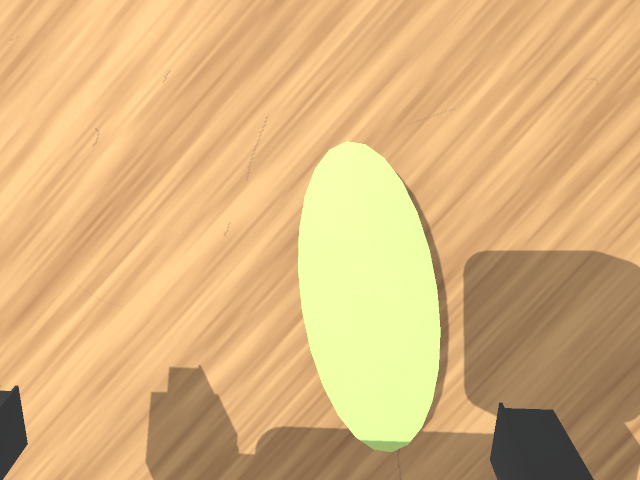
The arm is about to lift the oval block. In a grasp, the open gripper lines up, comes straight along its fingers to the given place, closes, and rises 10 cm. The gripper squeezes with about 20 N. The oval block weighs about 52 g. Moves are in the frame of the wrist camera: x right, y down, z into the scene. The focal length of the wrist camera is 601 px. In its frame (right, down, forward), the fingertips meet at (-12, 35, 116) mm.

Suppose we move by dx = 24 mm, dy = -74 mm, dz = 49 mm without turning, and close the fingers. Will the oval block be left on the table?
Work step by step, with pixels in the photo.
Open fingertips: (197, 92) and (529, 104)
Their height above the table: 20 mm
Way in: clear.
Between the pads: nothing. They close 4 mm to the side of it.
Answer: Yes

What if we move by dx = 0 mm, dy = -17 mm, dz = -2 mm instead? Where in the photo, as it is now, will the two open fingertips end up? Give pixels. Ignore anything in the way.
(17, 327) and (497, 344)

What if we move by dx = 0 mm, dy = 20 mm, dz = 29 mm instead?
(82, 464) and (459, 477)
